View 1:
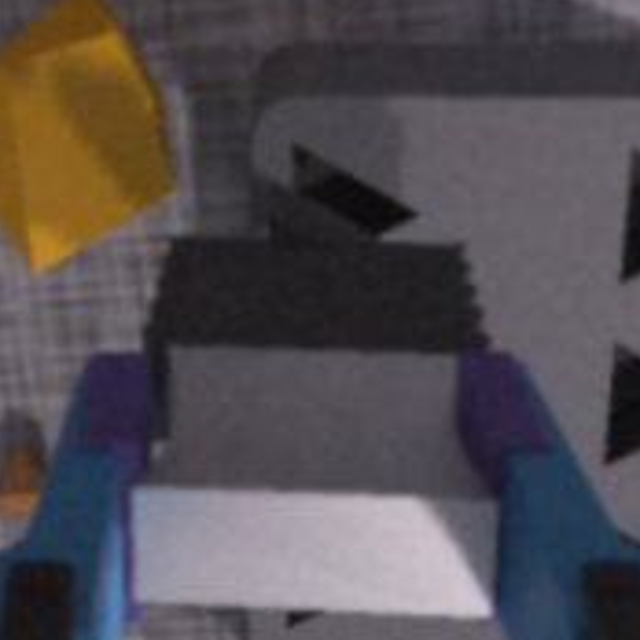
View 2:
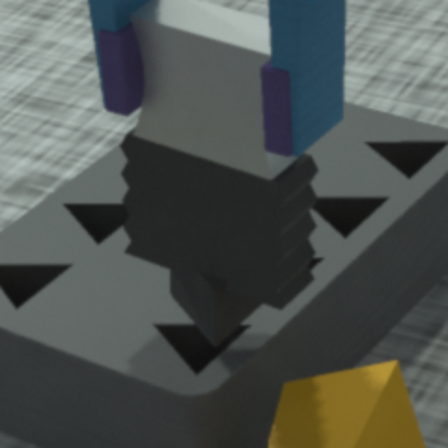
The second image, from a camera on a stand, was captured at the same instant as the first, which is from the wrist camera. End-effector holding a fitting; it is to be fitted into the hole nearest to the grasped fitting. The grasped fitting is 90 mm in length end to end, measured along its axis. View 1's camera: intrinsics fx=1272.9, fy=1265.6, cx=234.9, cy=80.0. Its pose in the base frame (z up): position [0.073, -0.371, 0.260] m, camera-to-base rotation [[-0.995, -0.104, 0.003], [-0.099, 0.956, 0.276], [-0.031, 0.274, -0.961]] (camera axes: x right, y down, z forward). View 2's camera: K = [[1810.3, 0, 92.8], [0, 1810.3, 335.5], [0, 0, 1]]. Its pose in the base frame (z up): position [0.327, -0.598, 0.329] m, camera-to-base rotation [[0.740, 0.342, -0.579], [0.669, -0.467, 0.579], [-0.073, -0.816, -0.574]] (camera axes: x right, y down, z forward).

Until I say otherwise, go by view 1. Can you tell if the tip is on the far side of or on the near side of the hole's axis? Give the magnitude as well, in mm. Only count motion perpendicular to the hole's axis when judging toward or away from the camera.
3.2 mm to the far side
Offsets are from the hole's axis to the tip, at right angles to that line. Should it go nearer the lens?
Yes
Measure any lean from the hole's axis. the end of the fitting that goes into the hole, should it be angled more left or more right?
left
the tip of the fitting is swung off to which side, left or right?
right
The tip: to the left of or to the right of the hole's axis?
left
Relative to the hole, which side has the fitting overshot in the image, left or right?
Left
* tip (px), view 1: (315, 247)
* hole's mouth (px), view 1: (335, 213)
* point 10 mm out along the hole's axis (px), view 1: (337, 233)
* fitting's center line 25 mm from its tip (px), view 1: (315, 307)
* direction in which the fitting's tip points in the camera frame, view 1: [0.06, -0.28, 0.96]
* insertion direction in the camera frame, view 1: [0.03, -0.27, 0.96]
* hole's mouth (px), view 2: (200, 341)
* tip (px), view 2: (218, 314)
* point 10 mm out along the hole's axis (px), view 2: (199, 312)
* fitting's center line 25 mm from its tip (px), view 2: (217, 240)
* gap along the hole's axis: 8.4 mm
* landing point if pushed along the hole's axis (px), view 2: (219, 338)
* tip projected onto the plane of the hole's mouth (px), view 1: (314, 230)
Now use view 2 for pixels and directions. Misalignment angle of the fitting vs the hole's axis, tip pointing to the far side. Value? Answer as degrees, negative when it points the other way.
1
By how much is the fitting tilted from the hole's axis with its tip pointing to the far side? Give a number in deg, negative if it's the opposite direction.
1
